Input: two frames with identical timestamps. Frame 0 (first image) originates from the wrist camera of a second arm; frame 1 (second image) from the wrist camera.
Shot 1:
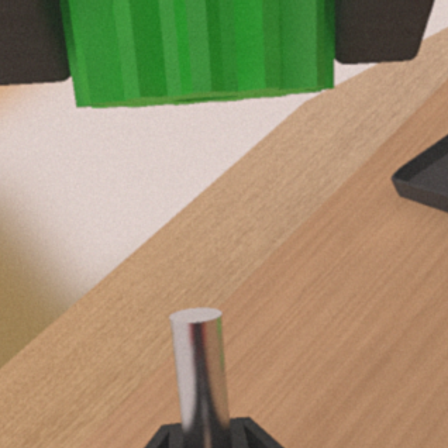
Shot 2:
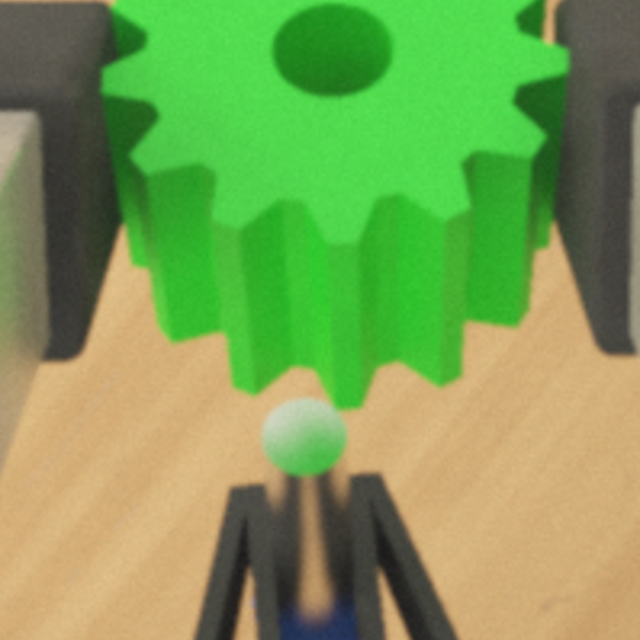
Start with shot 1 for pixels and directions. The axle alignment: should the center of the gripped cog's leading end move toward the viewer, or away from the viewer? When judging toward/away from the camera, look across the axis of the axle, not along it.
toward
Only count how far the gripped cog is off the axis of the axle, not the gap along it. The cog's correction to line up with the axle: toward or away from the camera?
Toward
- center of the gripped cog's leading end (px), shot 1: (205, 98)
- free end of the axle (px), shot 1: (195, 314)
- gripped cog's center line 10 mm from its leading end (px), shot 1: (199, 12)
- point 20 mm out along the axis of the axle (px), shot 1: (182, 174)
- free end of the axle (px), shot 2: (304, 436)
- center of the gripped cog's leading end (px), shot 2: (339, 225)
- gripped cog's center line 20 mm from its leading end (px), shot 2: (333, 75)
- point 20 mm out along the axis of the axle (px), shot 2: (296, 320)
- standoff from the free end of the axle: 29.2 mm
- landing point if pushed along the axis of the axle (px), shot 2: (345, 403)
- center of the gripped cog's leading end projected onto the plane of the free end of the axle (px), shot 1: (221, 307)
